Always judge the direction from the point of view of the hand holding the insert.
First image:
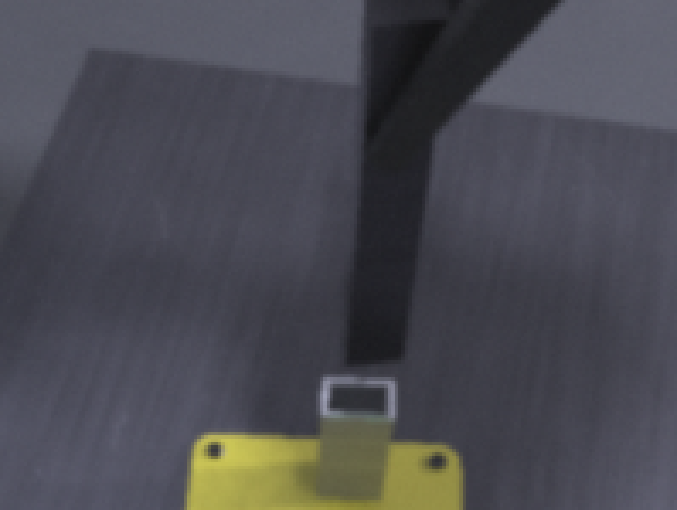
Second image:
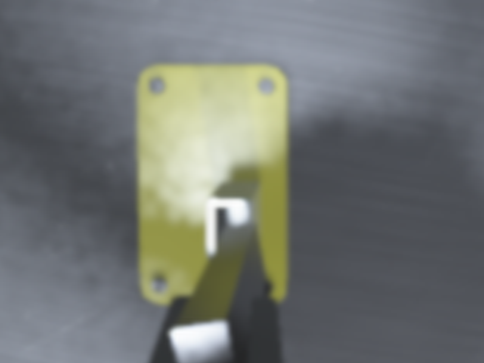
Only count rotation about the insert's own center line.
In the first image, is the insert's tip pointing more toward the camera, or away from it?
away

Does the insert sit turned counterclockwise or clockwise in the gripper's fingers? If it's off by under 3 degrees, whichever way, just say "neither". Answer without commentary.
counterclockwise

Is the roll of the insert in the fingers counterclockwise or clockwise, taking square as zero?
counterclockwise
